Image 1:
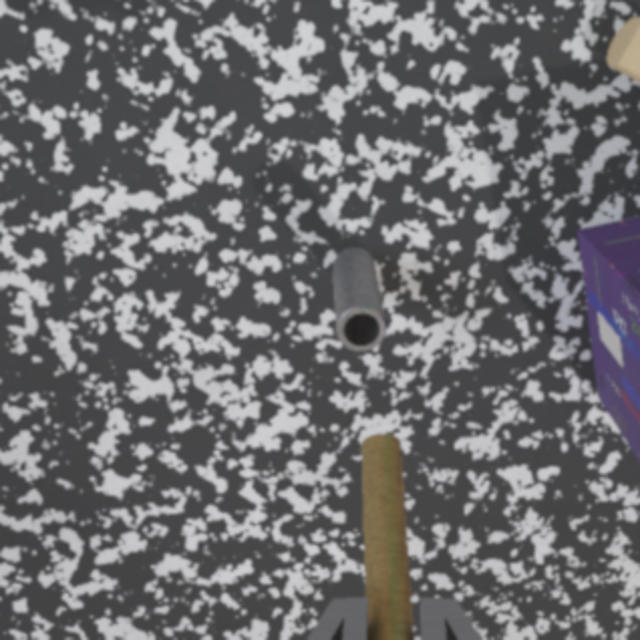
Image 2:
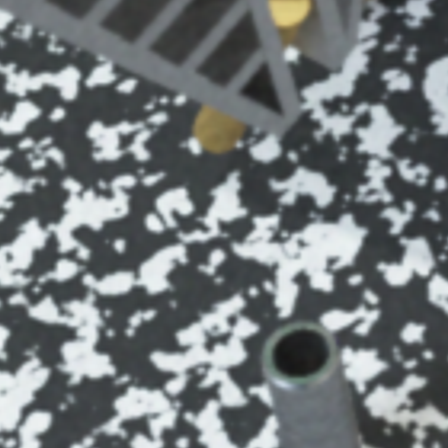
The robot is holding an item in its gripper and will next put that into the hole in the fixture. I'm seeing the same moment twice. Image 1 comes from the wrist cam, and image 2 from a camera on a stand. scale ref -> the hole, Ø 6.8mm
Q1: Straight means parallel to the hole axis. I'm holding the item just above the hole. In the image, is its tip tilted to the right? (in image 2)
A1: No
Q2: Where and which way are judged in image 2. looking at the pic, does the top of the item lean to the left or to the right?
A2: right
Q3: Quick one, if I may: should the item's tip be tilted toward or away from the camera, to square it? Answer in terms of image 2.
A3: Toward
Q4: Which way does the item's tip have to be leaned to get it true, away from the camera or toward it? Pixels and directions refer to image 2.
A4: Toward
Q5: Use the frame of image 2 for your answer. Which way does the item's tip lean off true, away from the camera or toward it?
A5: Away
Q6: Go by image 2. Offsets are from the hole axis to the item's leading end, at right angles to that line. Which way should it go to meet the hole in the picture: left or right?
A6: Right
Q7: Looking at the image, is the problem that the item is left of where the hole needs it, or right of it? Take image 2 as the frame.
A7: It's left of it.
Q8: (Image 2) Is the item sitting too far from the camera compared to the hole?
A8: Yes
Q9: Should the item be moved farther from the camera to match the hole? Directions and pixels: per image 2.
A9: No
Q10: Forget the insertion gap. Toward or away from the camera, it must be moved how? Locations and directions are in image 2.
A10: Toward the camera
